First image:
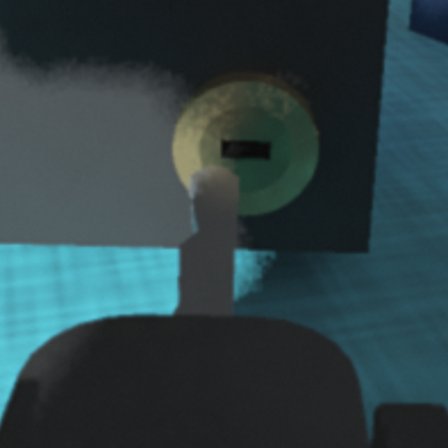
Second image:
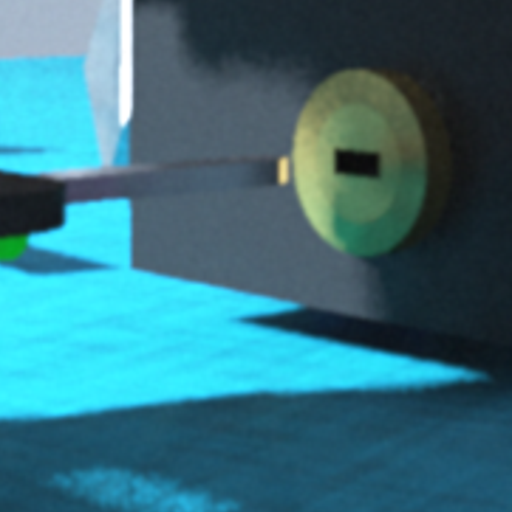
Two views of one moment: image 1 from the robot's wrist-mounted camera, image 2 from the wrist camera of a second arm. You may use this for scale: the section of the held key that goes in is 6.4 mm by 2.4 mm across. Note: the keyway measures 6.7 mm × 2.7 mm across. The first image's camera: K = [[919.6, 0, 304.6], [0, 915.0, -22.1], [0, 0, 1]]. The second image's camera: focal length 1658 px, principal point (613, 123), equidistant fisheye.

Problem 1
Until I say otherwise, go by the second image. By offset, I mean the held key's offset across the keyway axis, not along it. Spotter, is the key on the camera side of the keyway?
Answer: No
